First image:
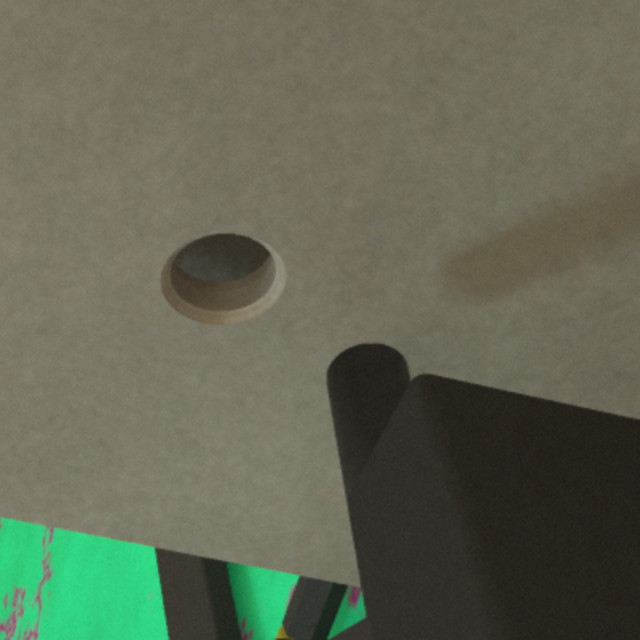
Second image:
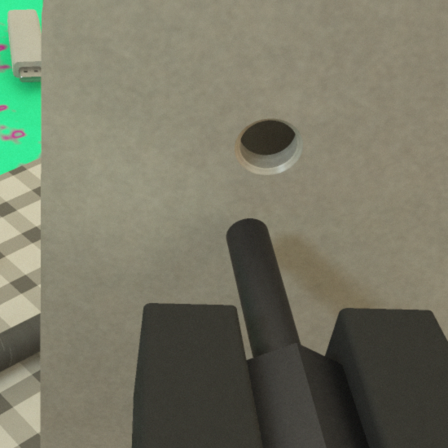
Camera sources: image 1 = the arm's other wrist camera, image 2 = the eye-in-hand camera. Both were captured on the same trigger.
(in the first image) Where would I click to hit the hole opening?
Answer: (223, 279)
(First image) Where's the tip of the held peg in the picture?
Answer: (367, 375)
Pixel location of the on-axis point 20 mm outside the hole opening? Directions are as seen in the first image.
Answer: (237, 539)
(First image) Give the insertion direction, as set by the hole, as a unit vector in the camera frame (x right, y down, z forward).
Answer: [0.05, -0.75, 0.66]
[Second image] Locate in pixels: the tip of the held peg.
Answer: (247, 235)
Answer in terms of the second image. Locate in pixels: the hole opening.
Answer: (268, 147)
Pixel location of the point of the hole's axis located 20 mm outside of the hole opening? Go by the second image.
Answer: (277, 262)
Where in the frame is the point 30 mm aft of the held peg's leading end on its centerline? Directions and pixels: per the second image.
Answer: (299, 439)
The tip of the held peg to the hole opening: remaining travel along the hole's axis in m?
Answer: 0.0045 m
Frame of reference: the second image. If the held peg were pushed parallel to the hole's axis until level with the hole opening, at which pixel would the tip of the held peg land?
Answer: (246, 211)
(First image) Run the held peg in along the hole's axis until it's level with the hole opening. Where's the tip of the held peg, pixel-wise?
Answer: (360, 322)
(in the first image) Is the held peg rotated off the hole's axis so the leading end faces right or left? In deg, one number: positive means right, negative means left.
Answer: -2.1
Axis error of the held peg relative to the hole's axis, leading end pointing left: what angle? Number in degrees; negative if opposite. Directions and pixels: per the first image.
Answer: 2.1
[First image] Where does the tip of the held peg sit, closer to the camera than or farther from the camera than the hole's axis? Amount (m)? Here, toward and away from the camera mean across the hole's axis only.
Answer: Farther, 0.0048 m
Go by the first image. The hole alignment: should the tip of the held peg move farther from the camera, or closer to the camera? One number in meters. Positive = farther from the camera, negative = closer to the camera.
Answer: -0.0048
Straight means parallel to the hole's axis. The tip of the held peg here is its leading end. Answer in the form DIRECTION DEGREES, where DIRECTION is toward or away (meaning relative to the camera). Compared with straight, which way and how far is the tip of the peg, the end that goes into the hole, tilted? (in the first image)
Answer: away 7.2
